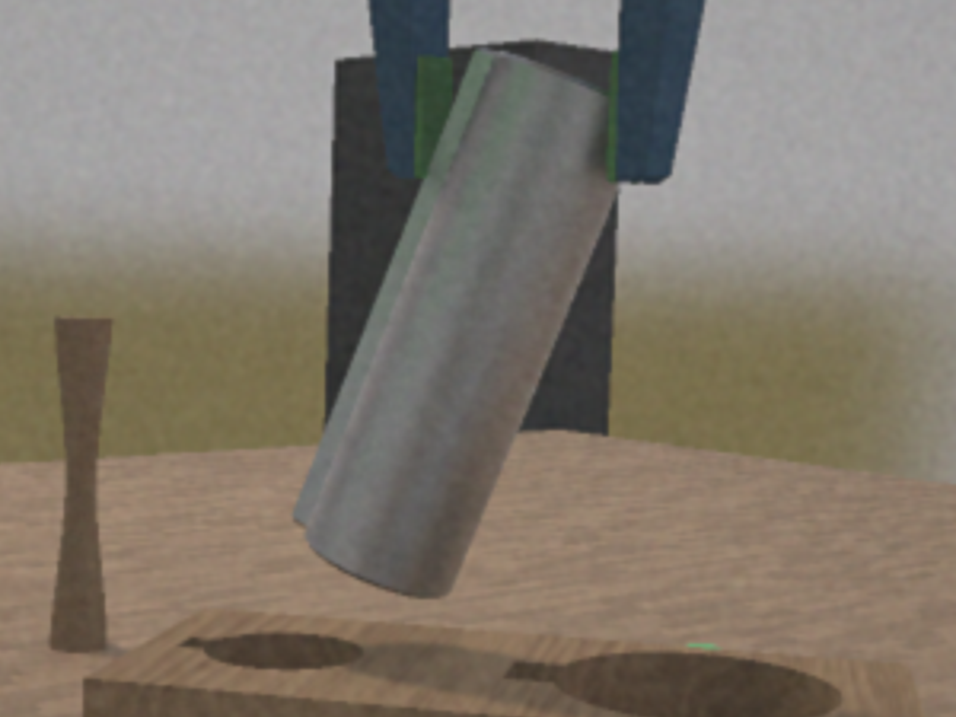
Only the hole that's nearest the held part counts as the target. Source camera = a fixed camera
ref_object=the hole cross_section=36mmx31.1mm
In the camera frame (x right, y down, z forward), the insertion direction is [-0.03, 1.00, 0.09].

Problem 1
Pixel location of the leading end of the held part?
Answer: (376, 566)

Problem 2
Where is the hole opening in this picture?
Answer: (284, 650)

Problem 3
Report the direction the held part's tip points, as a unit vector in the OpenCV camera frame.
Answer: [-0.37, 0.92, 0.16]

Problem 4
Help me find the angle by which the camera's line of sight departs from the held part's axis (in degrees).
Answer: 76 degrees

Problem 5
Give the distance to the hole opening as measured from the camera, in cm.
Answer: 33.3 cm

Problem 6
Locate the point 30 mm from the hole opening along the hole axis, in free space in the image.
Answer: (288, 497)

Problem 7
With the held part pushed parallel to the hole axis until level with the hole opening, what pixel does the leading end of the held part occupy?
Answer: (373, 650)

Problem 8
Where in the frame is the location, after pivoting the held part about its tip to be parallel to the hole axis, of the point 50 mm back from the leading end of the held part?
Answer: (384, 308)

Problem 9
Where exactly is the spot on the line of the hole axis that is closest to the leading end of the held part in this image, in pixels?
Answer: (286, 565)

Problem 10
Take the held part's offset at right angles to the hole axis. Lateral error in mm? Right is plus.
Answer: 17 mm

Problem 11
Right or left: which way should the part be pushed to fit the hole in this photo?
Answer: It should be pushed to the left.

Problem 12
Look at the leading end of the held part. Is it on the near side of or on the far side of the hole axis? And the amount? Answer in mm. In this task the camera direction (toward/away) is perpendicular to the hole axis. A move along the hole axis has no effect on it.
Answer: Unclear from this view: probably between 6 mm to the near side and 6 mm to the far side. I'd look again from closer, or from another side.

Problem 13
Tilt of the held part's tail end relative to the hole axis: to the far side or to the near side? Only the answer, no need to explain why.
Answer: Near side

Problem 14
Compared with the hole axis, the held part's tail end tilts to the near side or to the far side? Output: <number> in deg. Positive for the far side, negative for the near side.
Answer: -5

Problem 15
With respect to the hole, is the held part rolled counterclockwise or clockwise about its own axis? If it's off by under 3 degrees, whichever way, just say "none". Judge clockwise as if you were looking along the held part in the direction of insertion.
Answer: Clockwise

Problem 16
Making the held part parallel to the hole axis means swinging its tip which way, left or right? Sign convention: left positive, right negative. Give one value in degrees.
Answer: -20

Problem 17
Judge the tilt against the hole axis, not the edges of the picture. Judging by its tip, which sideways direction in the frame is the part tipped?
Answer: Left
